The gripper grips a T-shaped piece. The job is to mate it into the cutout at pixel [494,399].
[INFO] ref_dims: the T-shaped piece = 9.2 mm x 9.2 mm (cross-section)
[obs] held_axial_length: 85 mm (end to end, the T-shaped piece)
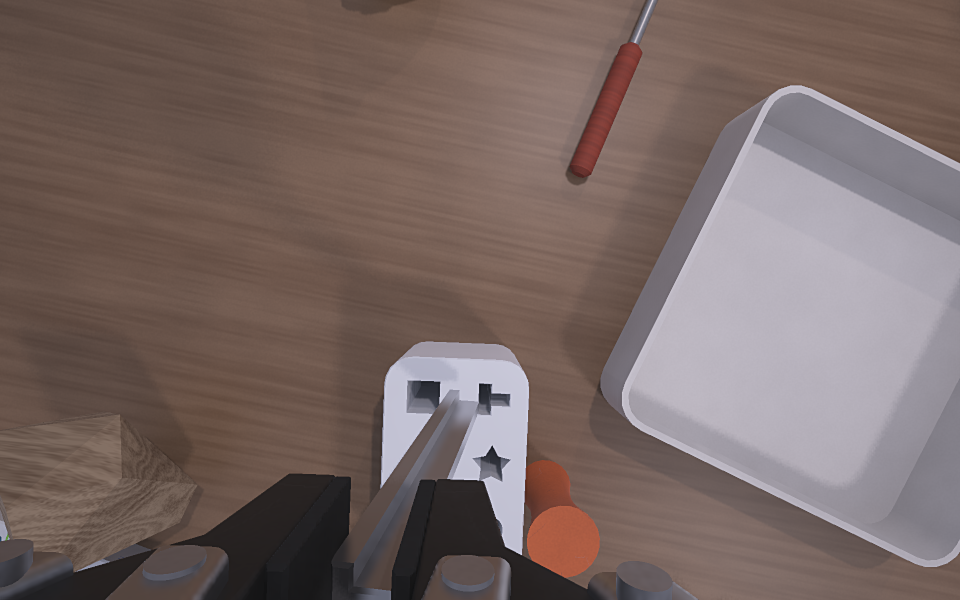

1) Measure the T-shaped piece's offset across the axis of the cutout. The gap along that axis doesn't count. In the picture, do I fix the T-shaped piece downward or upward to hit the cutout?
Fix it downward in the picture.
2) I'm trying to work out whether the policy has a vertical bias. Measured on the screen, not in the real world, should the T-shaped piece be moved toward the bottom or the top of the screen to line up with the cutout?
Bottom
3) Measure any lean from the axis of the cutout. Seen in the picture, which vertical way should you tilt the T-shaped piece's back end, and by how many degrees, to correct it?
Up, 2.4°
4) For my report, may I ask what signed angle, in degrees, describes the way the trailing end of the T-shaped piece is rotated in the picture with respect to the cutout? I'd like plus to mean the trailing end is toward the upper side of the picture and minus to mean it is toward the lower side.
-2.4°
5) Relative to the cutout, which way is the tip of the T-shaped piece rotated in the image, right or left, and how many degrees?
Right, 7.3 degrees
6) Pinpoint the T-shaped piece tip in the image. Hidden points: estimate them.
[464, 404]
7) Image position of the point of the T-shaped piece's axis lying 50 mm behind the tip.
[426, 477]
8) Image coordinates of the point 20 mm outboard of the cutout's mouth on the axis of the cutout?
[496, 416]
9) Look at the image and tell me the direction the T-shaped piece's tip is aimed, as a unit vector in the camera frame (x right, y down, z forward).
[0.12, -0.07, 0.99]
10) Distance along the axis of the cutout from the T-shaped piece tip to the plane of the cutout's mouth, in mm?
Hard to tell when looking along the axis: roughly 0 to 17 mm. A look from the side would help.
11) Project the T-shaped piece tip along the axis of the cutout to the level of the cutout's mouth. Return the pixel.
[465, 397]
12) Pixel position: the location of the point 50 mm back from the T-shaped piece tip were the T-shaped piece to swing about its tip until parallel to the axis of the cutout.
[458, 468]
